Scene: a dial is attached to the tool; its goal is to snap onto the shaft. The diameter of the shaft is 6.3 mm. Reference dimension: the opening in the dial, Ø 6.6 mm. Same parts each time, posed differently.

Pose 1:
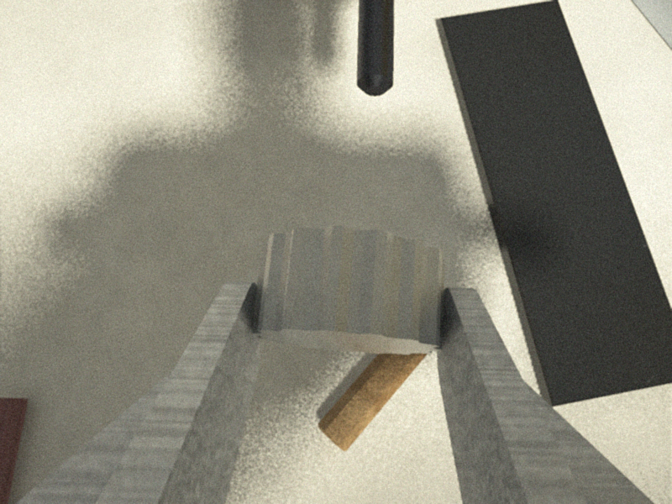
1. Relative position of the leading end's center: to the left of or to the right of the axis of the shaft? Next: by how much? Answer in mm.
3.0 mm left
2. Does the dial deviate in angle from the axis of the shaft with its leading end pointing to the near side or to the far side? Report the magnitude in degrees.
4.6° to the far side
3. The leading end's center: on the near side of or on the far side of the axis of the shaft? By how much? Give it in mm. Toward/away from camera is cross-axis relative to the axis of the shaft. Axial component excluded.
1.6 mm to the far side
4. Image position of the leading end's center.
(353, 254)
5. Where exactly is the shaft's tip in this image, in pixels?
(374, 91)
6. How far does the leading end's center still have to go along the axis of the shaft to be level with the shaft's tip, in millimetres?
27.9 mm

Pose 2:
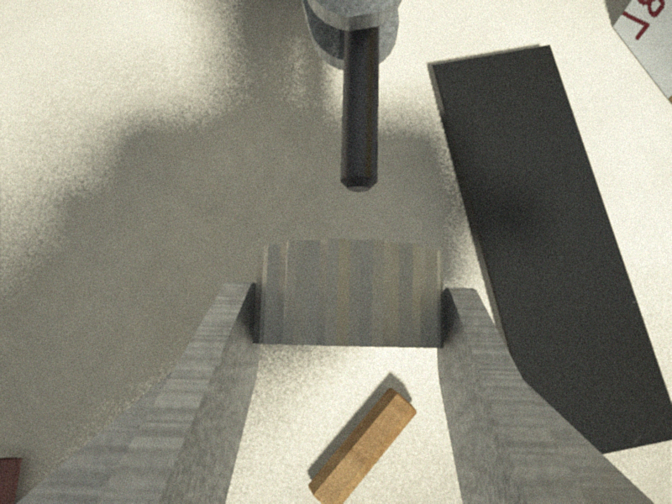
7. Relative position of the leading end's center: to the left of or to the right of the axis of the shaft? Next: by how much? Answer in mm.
1.2 mm left
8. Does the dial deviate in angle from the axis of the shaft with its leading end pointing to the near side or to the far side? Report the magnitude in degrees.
0.0°
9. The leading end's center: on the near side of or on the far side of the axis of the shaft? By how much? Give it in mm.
2.6 mm to the near side
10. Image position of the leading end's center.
(350, 255)
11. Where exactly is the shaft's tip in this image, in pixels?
(358, 189)
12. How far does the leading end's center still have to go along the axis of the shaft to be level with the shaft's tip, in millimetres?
11.8 mm

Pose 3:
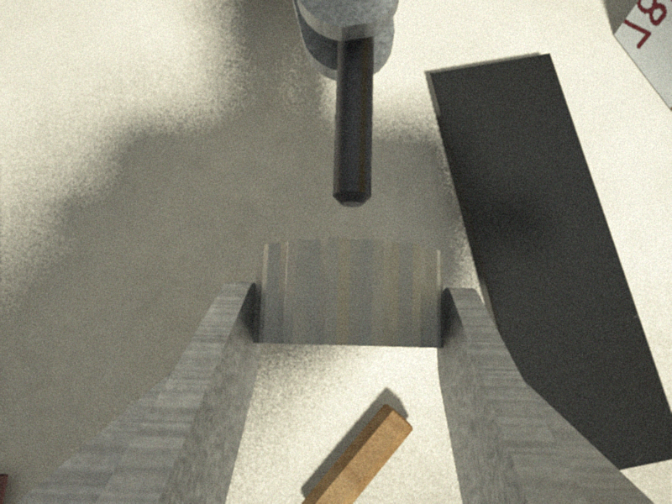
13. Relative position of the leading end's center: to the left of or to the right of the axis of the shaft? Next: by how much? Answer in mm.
0.0 mm
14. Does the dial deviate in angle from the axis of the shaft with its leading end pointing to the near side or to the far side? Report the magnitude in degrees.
0.0°
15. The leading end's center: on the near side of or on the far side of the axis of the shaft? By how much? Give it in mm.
0.0 mm
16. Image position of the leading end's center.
(350, 255)
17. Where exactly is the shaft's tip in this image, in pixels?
(351, 204)
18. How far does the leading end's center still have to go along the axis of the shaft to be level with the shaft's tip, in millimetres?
8.5 mm

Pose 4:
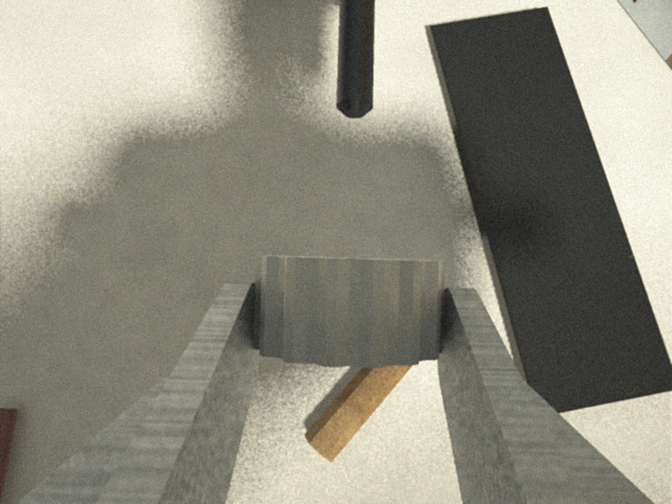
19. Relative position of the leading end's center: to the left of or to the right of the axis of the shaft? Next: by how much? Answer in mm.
0.0 mm
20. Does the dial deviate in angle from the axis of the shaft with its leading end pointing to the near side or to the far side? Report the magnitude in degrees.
9.6° to the near side
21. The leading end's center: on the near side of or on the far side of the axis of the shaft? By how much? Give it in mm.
2.0 mm to the near side
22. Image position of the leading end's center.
(350, 258)
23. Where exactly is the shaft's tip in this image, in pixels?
(354, 114)
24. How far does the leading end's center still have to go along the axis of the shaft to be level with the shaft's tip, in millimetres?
25.0 mm

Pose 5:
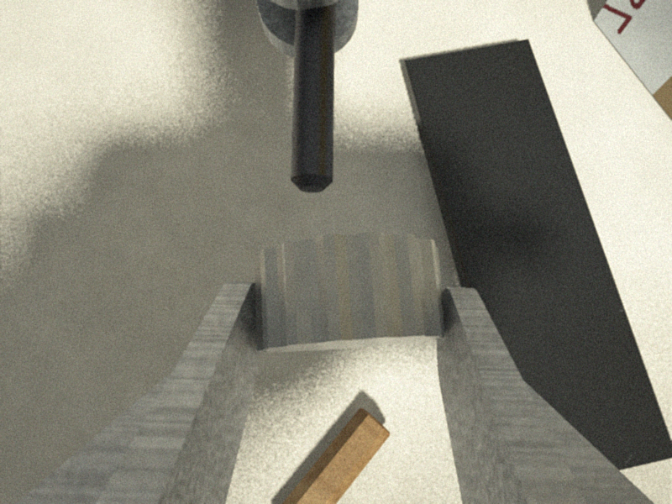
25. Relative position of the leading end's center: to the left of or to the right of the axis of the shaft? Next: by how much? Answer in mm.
5.4 mm right
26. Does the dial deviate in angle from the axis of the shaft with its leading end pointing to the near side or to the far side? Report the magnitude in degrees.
2.2° to the far side
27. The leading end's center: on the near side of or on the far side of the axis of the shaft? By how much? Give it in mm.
8.4 mm to the far side
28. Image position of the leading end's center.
(345, 255)
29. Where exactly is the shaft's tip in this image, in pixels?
(311, 189)
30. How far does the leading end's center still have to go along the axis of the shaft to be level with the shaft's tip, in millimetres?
8.4 mm

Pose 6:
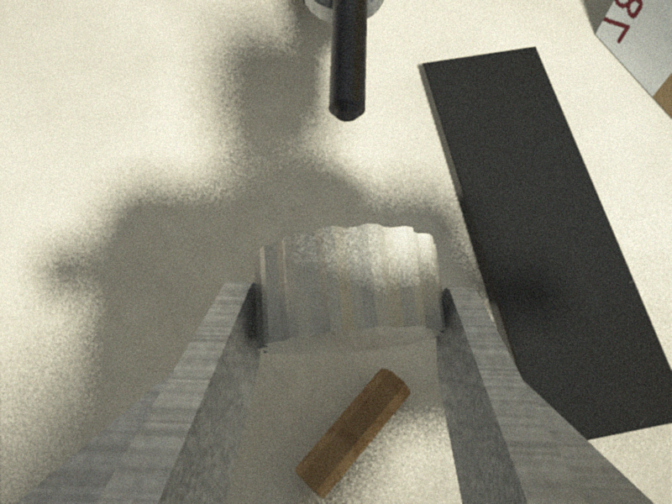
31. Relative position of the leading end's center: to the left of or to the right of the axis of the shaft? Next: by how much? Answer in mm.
0.4 mm right
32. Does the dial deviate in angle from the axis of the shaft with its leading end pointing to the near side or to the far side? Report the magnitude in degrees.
0.2° to the near side
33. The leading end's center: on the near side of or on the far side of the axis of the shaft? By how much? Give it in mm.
3.2 mm to the far side
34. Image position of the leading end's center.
(344, 254)
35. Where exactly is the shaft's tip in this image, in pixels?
(346, 116)
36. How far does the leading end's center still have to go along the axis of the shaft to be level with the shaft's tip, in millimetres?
23.6 mm
